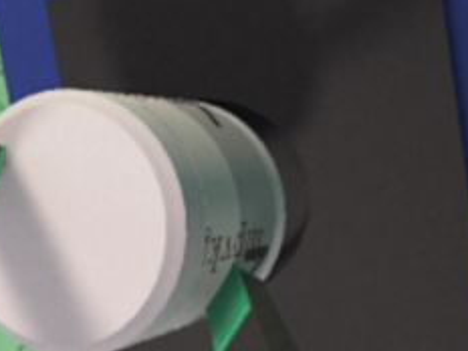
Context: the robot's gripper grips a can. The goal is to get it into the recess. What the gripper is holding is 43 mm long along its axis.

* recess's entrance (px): (206, 200)
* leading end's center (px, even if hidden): (184, 209)
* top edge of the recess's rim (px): (208, 99)
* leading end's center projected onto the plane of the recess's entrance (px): (206, 175)
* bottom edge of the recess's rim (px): (203, 298)
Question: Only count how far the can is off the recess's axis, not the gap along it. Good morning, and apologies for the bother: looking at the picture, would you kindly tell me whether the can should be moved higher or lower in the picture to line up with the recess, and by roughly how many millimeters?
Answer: Lower, by 5.3 mm
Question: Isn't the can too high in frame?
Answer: Yes
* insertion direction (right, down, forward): [0.24, -0.17, 0.95]
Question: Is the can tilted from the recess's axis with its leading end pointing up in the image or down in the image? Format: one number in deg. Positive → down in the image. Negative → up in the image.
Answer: +8
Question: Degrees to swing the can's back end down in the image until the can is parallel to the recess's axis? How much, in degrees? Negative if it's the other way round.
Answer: +8
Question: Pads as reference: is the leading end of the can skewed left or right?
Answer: right
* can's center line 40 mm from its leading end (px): (67, 223)
